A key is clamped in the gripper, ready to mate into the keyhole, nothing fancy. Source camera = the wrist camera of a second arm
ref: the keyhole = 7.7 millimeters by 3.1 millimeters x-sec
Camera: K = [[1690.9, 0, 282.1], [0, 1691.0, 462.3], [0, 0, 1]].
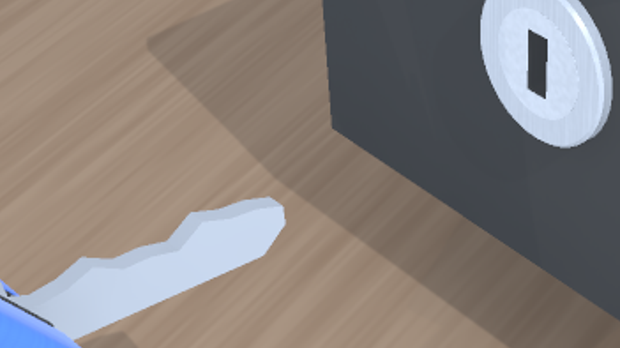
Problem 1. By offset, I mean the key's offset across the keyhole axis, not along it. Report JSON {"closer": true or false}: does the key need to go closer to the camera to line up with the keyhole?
{"closer": false}

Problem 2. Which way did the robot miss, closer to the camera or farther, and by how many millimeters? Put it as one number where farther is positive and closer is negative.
-2.2 mm

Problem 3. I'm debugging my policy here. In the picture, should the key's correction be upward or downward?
Upward

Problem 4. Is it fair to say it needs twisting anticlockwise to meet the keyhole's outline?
No

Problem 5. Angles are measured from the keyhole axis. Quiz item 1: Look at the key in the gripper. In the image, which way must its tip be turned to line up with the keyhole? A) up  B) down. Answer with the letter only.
A

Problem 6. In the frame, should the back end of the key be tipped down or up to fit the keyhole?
down

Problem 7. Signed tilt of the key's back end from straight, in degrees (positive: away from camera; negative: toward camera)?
+2°

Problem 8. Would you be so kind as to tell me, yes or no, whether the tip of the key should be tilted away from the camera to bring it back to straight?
Yes
